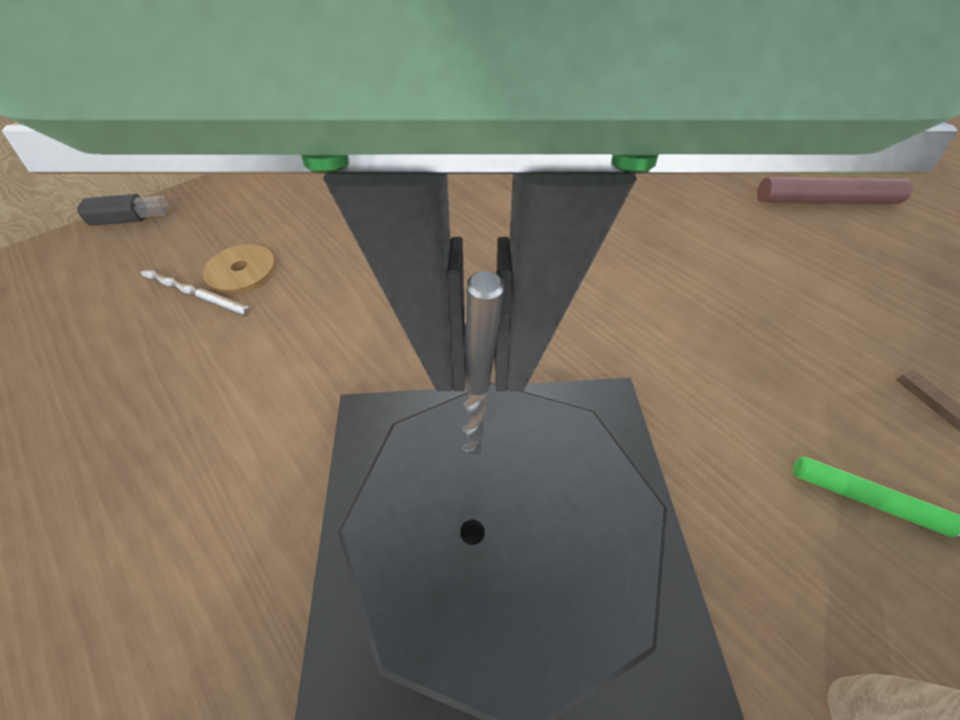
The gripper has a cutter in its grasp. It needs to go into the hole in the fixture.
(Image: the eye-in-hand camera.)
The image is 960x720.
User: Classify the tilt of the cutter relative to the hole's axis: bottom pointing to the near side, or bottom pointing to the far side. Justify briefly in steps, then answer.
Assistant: If it were straight, the cutter would be seen about 25° from end-on
It's seen about 20° from end-on
Its top leans 25 - 20 = 5° to the near side, so its bottom points to the far side
Answer: Far side
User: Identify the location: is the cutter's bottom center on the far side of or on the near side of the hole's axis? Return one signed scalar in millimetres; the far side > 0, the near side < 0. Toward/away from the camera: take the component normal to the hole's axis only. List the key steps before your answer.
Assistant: Bottom at (471, 449), hole at (472, 531)
Gap along the axis ≈ 22.8 mm
Pushed straight in, it lands at (472, 478)
Its miss has a component of 53.3 px to the far side
Scale that way ≈ 3.06 px/mm
Offset = 53.3 / 3.06 = 17.4 mm
Answer: 17.4
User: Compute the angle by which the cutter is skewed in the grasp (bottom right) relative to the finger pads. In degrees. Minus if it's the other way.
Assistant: -3
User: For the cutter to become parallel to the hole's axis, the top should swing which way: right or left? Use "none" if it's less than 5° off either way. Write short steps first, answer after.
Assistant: Bottom at (471, 449)
50 mm back along its center line: (478, 362)
If it were straight, that would be at (467, 346)
The difference has a component of 10.4 px right
At about 4.95 px/mm, that's 10.4 / 4.95 = 2.1 mm
Its top leans asin(2.1 / 50) = 2° that way, so its bottom points left
Answer: none
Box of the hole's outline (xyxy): [459, 519, 484, 544]
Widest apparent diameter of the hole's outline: 26 px
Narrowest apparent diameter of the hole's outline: 25 px
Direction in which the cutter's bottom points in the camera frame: [-0.05, 0.52, 0.85]
